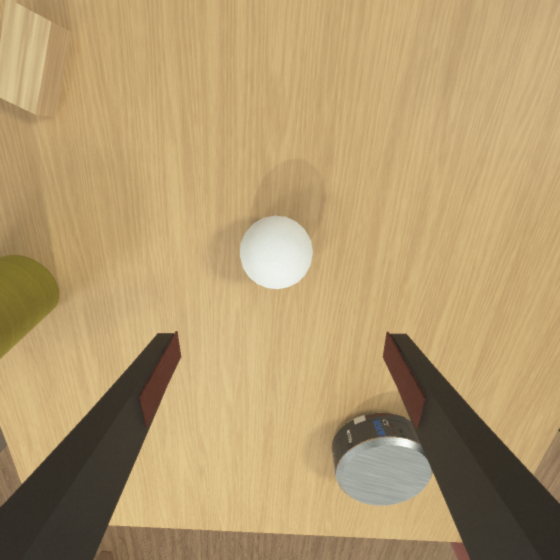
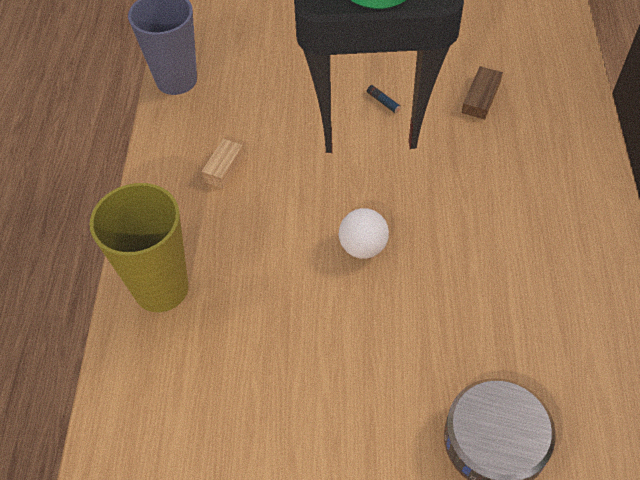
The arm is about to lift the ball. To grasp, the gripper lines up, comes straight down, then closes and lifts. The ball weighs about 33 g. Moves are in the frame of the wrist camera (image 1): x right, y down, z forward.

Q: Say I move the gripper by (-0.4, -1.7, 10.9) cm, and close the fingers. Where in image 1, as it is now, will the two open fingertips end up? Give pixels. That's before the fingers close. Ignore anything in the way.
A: (226, 285) and (323, 285)

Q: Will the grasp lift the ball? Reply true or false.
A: false
